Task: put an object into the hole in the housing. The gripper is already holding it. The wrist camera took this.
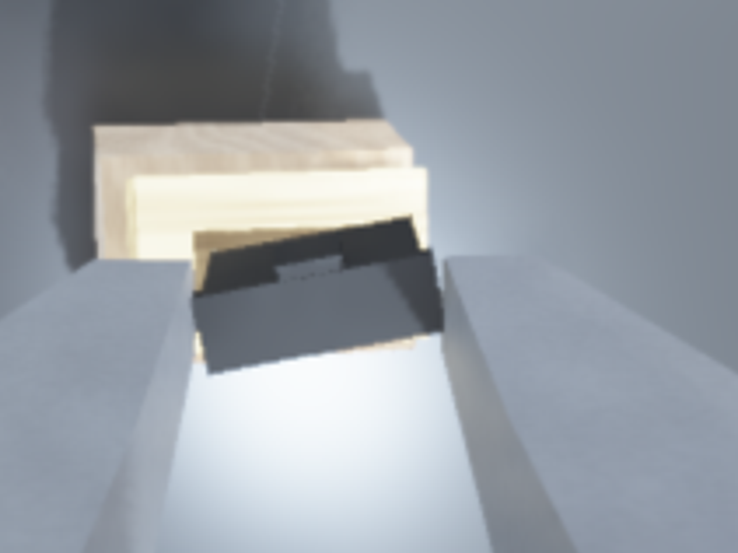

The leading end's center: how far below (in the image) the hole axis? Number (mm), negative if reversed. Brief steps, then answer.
Leading end at (317, 265), hole at (286, 260)
Gap along the axis ≈ 14.8 mm
Pushed straight in, it lands at (285, 259)
Its miss has a component of 1.8 px up in the image
Scale that way ≈ 9.54 px/mm
Offset = 1.8 / 9.54 = 0.2 mm
Answer: -0.2
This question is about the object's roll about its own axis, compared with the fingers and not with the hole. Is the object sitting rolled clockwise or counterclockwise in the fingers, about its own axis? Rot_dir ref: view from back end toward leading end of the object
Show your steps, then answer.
Across its leading end, its midline runs from (218, 284) to (417, 246)
Square in the fingers, that would run from (215, 266) to (418, 264)
So it's rolled about 11° counterclockwise
Answer: counterclockwise
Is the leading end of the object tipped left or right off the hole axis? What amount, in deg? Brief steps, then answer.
Leading end at (317, 265)
10 mm back along its center line: (318, 299)
If it were straight, that would be at (343, 270)
The difference has a component of 23.4 px left
At about 11.32 px/mm, that's 23.4 / 11.32 = 2.1 mm
Its back end leans asin(2.1 / 10) = 12° that way, so its leading end points right
Answer: 12 deg right
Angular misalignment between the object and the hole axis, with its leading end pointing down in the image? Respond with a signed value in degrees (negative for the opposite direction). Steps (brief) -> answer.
Leading end at (317, 265)
10 mm back along its center line: (318, 299)
If it were straight, that would be at (343, 270)
The difference has a component of 29.3 px down in the image
At about 11.63 px/mm, that's 29.3 / 11.63 = 2.5 mm
Its back end leans asin(2.5 / 10) = 14° that way, so its leading end points up in the image
Answer: -14
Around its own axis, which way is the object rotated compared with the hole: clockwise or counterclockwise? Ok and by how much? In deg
11 deg counterclockwise
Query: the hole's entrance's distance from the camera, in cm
13.3 cm
